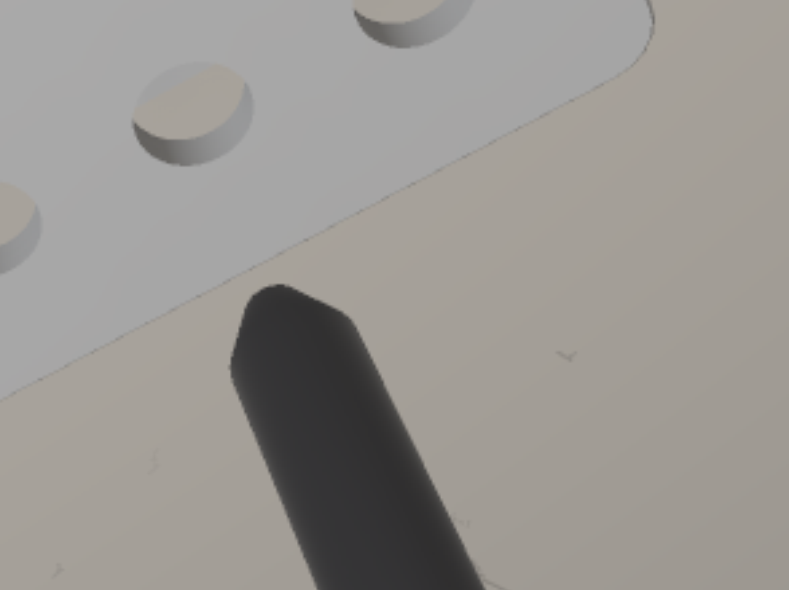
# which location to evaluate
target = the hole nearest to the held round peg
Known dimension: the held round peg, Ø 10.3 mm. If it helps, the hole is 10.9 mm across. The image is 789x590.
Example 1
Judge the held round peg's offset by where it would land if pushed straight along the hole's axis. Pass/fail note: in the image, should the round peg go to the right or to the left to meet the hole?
To the left

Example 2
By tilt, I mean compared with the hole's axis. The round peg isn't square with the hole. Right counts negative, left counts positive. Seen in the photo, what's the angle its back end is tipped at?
-3°

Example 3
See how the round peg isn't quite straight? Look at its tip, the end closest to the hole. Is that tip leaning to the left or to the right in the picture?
Left
